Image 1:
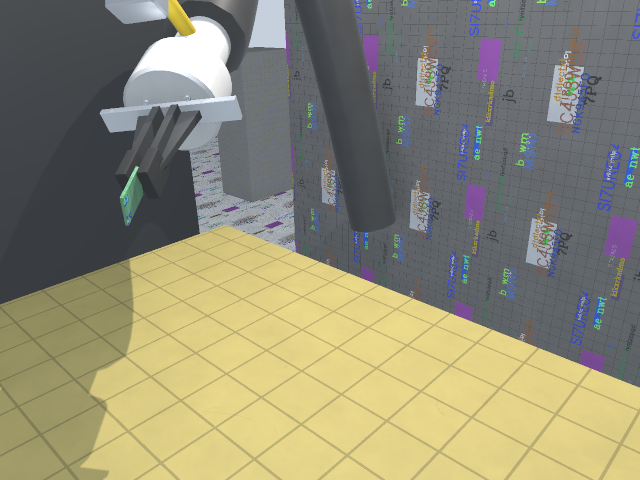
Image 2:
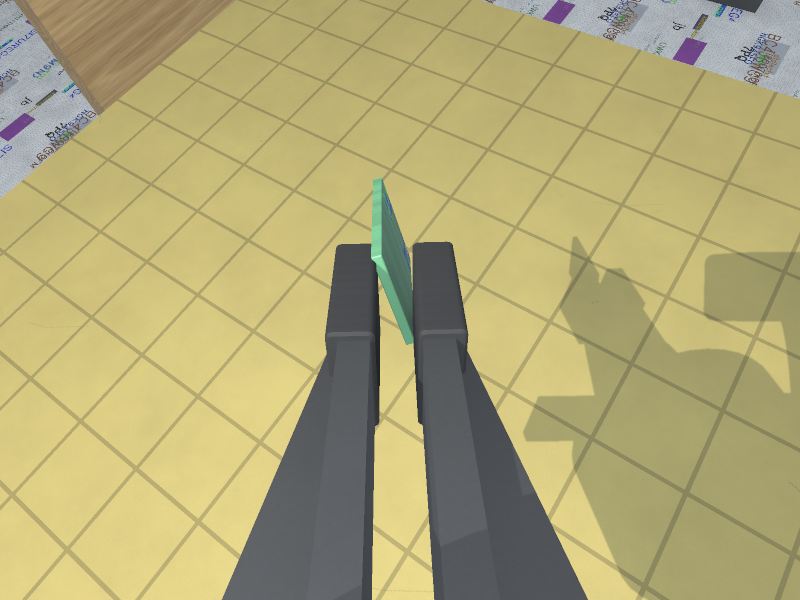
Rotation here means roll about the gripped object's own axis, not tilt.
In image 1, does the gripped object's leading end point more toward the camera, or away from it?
Toward

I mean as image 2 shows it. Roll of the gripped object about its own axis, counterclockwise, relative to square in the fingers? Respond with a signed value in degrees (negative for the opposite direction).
+15.8

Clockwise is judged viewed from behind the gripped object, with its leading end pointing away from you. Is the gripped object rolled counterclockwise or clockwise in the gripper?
Counterclockwise

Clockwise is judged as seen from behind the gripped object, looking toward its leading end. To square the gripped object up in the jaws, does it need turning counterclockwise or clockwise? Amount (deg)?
Clockwise, 15.8°
